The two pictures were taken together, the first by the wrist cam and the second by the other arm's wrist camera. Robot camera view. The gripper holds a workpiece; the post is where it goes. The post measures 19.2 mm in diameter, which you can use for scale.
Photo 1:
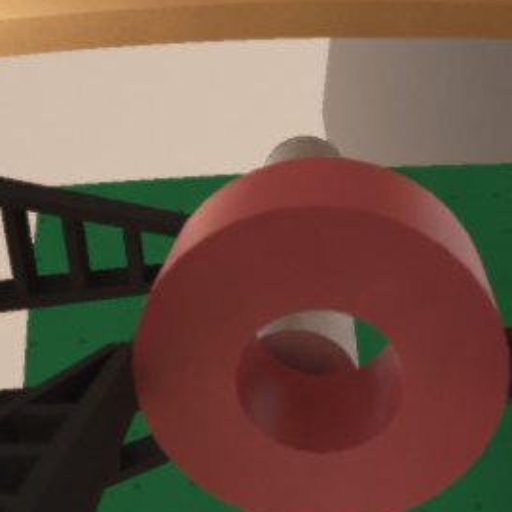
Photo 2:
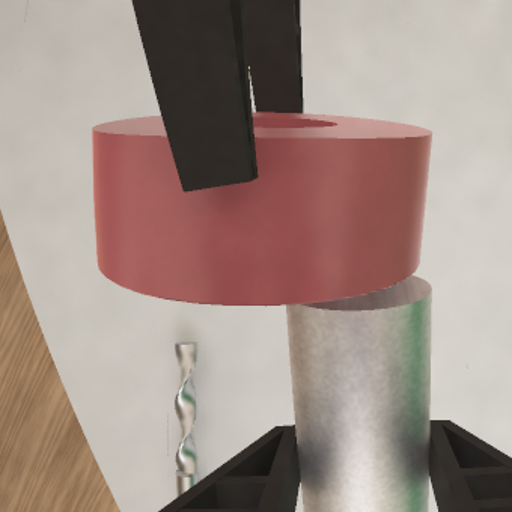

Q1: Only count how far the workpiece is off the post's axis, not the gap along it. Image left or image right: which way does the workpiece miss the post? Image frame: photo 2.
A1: Image left

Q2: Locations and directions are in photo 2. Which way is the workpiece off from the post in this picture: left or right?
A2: left

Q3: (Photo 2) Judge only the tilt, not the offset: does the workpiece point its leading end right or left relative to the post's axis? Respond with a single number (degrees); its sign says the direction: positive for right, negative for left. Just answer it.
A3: -4.5

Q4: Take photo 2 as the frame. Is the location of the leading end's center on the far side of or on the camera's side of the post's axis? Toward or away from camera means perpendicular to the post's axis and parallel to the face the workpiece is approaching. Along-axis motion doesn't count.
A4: Far side

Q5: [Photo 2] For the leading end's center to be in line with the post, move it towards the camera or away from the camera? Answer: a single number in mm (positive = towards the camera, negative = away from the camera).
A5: +6.0

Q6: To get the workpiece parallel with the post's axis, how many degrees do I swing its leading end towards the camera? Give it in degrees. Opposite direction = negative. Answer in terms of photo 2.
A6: +2.9

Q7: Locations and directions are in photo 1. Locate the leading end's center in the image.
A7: (323, 313)

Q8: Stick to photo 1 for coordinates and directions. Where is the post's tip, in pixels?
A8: (295, 389)

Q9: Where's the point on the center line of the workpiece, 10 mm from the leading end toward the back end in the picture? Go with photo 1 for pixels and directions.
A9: (321, 351)

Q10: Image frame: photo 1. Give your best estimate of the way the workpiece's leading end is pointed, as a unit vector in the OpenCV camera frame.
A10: [-0.03, -0.44, 0.90]

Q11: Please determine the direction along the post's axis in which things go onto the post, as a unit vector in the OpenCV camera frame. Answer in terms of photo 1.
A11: [-0.07, -0.36, 0.93]

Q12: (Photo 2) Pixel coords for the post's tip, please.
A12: (358, 288)

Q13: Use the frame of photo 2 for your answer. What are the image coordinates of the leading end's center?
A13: (258, 251)

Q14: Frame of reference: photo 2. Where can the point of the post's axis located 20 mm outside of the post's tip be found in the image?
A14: (355, 133)

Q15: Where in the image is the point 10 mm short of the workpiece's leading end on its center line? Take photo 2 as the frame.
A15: (260, 178)

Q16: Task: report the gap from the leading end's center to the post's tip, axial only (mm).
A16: 4.3

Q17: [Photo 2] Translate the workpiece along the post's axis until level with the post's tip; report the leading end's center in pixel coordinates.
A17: (260, 281)

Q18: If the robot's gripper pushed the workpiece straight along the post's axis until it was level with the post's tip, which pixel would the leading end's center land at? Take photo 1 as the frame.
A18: (323, 301)

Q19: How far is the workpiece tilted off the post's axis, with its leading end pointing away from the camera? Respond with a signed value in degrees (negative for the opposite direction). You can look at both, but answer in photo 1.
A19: -4.9

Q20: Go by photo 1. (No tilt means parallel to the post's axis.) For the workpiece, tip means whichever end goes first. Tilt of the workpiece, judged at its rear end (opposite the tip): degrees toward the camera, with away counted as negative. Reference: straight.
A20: -4.9°
